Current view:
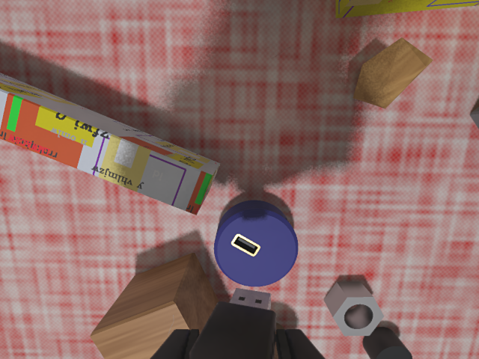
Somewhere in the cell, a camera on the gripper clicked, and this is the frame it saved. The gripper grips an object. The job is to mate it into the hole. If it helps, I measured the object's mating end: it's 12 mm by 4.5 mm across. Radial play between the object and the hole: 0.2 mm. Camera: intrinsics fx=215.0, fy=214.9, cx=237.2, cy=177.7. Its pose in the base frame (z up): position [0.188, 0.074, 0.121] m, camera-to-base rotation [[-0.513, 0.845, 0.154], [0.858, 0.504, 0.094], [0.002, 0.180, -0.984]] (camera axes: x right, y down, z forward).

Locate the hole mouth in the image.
(245, 245)
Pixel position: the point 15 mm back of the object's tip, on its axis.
(243, 328)
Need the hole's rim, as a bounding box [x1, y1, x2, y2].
[233, 235, 258, 254]
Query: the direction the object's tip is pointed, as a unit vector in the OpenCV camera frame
[0.25, -0.04, 0.97]
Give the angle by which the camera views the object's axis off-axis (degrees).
33°
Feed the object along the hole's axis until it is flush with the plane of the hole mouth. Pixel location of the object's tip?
(247, 242)
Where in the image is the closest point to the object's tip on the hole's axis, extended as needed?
(250, 300)
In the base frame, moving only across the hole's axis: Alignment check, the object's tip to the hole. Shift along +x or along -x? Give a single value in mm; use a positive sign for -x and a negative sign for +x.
-1.9
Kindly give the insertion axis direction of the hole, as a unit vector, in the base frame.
[0.00, 0.00, -1.00]
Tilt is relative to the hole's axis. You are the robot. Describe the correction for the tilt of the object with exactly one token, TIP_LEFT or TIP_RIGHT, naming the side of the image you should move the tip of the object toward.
TIP_LEFT
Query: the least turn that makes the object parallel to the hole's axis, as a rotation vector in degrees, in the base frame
[-16, -1, 0]
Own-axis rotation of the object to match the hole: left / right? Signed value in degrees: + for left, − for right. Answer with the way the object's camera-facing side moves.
-31
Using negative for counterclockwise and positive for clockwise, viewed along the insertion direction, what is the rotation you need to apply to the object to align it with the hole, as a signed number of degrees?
+31°
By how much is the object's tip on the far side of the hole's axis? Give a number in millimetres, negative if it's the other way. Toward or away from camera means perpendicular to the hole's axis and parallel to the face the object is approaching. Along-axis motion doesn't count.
-1.5
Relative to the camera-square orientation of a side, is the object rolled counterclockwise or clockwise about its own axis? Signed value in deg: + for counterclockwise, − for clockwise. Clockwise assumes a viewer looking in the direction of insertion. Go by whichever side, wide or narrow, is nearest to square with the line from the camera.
15
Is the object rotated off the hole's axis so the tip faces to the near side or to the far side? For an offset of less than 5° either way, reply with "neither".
far side
